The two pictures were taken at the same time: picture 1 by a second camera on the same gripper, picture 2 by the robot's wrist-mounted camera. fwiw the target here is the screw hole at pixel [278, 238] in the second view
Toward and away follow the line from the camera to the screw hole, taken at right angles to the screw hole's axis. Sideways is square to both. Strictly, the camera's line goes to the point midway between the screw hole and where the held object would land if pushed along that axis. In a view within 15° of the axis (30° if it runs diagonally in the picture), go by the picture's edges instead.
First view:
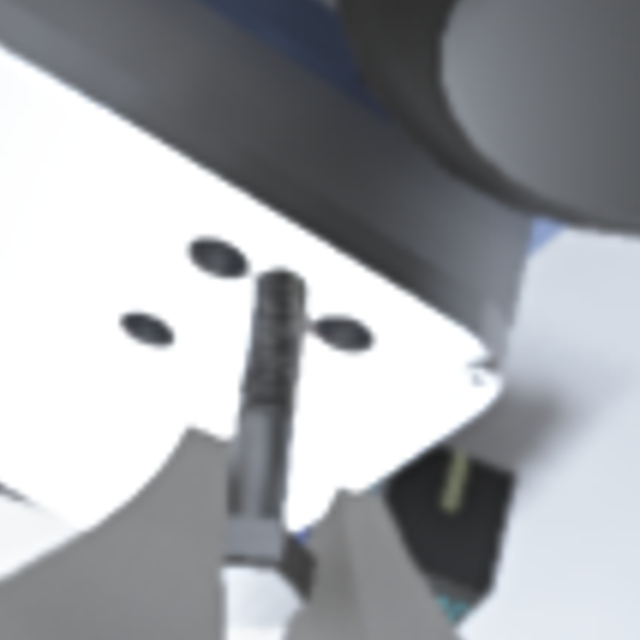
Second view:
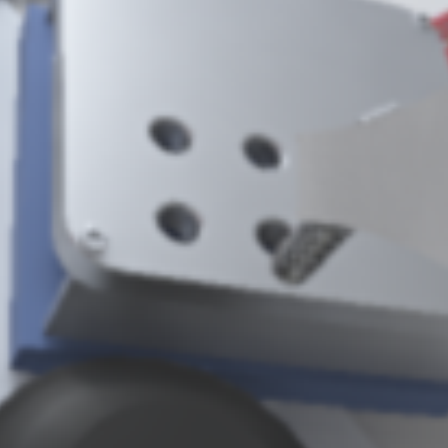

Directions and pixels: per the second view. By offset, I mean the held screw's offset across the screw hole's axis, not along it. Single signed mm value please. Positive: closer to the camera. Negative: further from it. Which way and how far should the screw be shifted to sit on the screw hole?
-15
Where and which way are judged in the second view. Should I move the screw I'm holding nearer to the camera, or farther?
I should move it farther.
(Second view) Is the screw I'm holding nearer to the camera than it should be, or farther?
It's nearer than it should be.
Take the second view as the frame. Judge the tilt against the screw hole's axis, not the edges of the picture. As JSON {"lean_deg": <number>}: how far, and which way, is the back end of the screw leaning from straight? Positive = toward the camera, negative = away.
{"lean_deg": 12}
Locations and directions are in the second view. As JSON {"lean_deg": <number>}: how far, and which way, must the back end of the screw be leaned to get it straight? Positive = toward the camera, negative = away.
{"lean_deg": -12}
